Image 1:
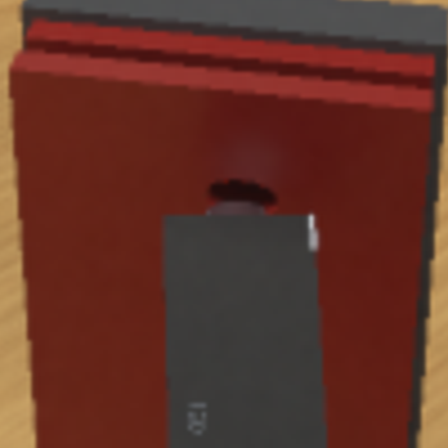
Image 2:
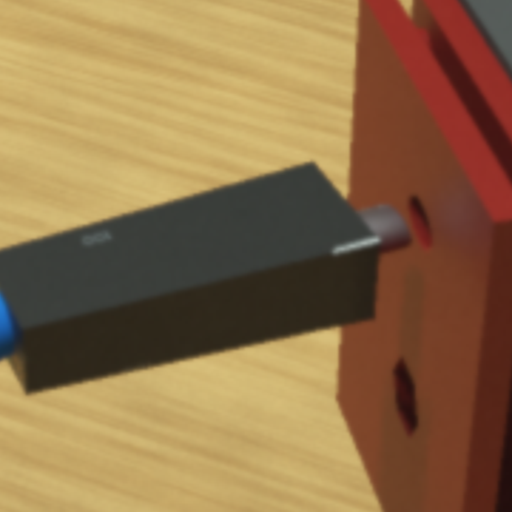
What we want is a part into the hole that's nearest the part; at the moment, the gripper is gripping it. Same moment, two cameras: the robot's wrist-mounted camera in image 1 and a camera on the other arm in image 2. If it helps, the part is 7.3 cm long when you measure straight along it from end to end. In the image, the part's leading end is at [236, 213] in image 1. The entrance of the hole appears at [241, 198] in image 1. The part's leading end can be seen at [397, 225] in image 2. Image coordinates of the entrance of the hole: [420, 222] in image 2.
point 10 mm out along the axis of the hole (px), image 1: [226, 260]
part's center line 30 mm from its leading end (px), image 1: [245, 438]
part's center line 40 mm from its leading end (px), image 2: [31, 316]
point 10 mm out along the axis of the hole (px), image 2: [327, 233]
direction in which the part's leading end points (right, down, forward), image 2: [0.91, -0.22, 0.36]
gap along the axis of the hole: 2.4 mm
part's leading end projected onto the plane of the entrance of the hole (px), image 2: [419, 222]
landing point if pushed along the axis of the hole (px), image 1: [239, 199]
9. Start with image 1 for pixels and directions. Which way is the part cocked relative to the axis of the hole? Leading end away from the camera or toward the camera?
away
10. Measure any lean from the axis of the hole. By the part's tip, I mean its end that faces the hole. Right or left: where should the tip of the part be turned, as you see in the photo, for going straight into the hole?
right
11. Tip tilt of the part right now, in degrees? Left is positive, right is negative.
+10°
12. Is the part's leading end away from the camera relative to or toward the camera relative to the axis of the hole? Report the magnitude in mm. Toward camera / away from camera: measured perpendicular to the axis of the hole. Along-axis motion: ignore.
away, 0.2 mm
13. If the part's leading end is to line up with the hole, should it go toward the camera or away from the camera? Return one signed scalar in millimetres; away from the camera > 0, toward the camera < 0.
-0.2
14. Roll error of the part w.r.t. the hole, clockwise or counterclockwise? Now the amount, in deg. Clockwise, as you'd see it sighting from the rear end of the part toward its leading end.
0 degrees
